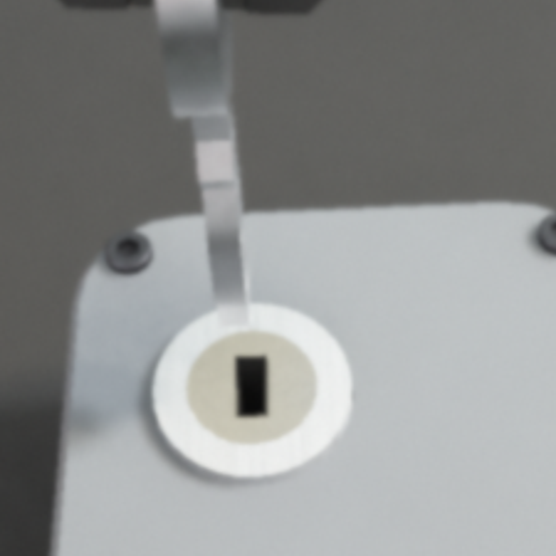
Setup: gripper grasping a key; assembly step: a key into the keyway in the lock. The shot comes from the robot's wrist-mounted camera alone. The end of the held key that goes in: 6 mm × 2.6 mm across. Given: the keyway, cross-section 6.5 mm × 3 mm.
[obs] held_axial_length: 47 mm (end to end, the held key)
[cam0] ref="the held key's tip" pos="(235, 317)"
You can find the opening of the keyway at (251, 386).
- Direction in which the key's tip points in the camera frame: [0.09, 0.73, 0.68]

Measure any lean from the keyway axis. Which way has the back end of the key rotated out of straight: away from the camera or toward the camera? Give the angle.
Away from the camera, 3.3°
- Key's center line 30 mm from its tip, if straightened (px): (206, 70)

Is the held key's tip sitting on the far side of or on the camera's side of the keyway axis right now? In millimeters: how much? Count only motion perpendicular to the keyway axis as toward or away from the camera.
Camera's side, 1 mm

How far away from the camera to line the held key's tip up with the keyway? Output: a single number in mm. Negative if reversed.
1
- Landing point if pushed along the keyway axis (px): (244, 397)
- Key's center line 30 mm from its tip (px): (205, 53)
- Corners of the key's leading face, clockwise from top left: (220, 309), (250, 308), (250, 325), (220, 326)
